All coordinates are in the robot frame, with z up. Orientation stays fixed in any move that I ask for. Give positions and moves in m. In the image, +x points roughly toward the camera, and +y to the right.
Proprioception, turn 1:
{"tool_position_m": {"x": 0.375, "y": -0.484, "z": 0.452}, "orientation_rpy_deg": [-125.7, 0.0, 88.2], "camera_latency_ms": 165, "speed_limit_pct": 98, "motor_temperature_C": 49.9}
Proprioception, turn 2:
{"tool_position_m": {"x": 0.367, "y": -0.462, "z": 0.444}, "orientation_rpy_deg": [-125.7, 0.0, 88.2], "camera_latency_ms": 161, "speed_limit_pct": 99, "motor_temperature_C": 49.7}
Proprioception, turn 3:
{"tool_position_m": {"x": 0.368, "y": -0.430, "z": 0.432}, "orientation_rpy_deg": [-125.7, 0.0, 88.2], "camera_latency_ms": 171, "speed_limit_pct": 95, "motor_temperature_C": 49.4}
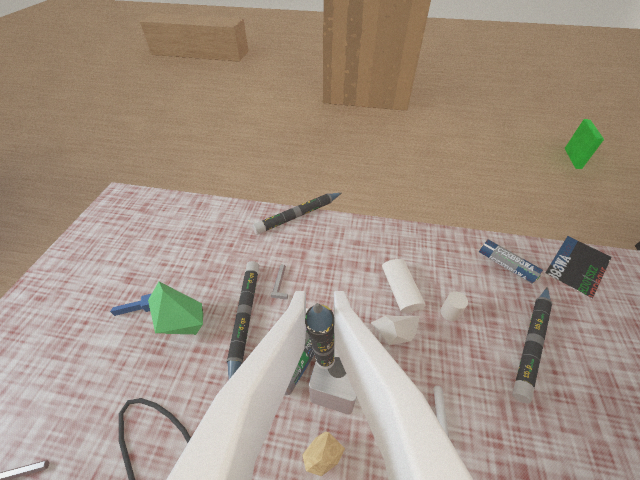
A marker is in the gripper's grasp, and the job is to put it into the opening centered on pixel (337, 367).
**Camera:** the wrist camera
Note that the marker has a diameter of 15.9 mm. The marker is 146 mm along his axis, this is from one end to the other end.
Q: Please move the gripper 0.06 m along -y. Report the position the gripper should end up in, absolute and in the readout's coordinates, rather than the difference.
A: {"x": 0.368, "y": -0.490, "z": 0.432}
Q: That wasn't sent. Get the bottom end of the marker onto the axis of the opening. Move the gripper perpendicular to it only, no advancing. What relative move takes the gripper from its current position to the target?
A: {"x": 0.003, "y": 0.011, "z": 0.000}
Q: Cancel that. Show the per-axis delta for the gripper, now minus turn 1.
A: {"x": -0.007, "y": 0.054, "z": -0.020}
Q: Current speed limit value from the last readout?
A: 95%
